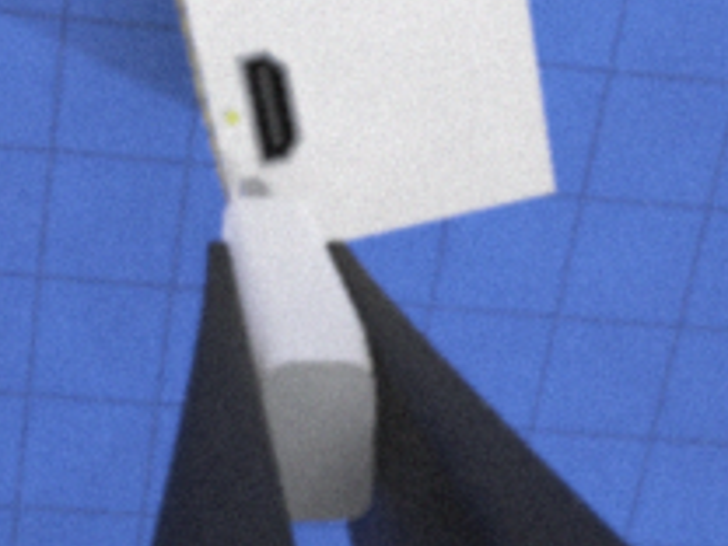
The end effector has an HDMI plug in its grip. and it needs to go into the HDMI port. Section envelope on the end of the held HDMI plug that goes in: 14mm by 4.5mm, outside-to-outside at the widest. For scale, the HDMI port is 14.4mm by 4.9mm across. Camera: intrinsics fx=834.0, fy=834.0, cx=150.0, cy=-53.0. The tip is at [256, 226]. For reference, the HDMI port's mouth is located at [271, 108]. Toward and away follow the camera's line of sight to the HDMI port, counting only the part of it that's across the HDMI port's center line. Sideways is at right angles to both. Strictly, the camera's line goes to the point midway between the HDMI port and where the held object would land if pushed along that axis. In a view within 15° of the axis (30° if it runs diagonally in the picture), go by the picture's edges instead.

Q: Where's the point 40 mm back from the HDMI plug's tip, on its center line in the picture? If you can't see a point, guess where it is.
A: [315, 435]

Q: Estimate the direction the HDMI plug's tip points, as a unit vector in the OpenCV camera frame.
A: [0.00, -0.11, 0.99]

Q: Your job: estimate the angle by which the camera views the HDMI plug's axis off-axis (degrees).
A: 25 deg

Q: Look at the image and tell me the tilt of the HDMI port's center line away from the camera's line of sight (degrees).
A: 24 deg

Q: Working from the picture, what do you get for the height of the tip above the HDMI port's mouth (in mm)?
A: 2.7 mm

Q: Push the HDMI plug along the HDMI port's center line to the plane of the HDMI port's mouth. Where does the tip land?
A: [252, 216]

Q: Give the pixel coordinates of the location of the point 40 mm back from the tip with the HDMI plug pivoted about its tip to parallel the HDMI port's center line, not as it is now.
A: [334, 467]

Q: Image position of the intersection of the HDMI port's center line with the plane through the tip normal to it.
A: [275, 115]

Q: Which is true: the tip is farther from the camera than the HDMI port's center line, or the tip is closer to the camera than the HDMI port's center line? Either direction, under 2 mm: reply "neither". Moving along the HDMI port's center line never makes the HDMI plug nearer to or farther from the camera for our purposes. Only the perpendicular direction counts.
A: Farther

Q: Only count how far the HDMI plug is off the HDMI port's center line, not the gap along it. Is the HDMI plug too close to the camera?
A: No.

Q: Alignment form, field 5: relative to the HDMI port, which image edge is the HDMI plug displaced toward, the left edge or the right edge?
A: Left edge

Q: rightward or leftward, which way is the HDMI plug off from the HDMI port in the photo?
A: leftward

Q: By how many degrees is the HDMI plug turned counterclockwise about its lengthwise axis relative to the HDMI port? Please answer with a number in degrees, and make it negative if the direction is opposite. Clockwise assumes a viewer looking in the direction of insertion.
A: -13

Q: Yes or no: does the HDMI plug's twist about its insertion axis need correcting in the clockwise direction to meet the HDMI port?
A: No

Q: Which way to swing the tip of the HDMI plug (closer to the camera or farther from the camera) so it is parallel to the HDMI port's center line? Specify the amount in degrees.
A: Closer, 5 deg
